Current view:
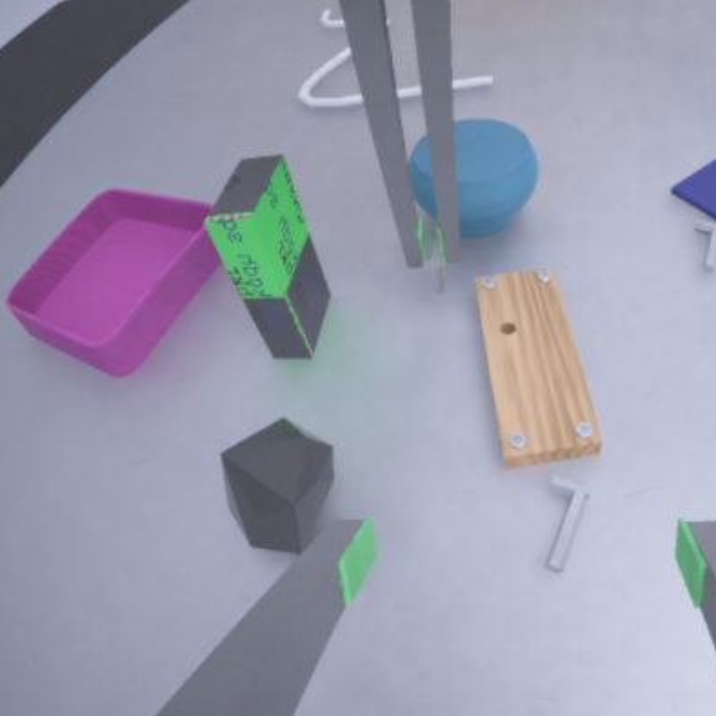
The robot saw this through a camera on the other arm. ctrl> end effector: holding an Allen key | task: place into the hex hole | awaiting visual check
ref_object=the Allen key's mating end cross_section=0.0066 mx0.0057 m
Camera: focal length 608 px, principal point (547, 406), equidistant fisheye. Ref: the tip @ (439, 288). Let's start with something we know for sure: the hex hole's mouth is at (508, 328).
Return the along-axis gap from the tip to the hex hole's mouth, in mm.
8.6 mm

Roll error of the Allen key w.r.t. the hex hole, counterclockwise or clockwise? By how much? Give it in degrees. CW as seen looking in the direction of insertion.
Can't tell exactly from this view: somewhere between 30.0° clockwise and 5.0° counterclockwise. I'd look again from closer, or from another side.

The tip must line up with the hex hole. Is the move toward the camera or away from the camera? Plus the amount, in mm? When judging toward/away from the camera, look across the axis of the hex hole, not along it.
Toward, 18.4 mm

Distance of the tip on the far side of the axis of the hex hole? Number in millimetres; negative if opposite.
+18.4

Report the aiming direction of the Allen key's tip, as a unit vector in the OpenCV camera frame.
[-0.05, 0.41, 0.91]

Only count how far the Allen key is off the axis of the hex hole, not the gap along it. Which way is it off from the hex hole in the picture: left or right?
Left

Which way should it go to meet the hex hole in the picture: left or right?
Right

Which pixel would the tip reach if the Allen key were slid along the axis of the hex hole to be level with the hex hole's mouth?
(441, 303)

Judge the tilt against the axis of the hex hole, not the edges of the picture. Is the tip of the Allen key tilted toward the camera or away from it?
away

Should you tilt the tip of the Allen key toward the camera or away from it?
toward
